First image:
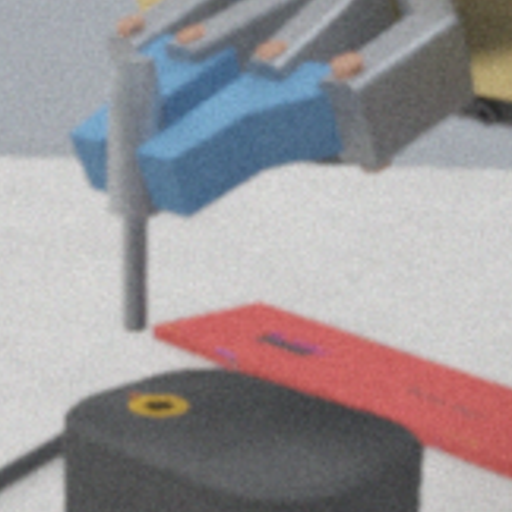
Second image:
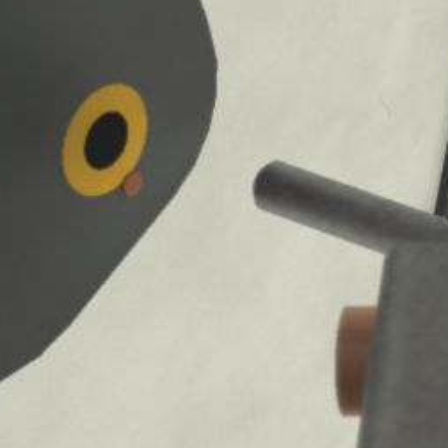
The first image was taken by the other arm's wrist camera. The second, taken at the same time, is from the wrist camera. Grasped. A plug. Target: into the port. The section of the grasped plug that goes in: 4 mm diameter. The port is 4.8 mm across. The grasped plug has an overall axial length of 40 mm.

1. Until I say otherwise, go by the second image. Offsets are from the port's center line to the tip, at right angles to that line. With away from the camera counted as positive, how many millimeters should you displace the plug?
-3.6 mm
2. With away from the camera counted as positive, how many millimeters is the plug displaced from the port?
3.6 mm
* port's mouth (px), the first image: (158, 405)
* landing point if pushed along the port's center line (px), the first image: (133, 405)
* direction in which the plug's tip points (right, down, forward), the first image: [-0.02, 0.96, 0.29]
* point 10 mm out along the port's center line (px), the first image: (159, 342)
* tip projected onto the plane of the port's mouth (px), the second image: (139, 138)
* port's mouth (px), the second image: (106, 140)
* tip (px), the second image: (263, 182)
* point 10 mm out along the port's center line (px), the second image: (214, 179)
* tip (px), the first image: (134, 330)
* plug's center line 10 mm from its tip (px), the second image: (376, 223)
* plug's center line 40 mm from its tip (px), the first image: (136, 60)
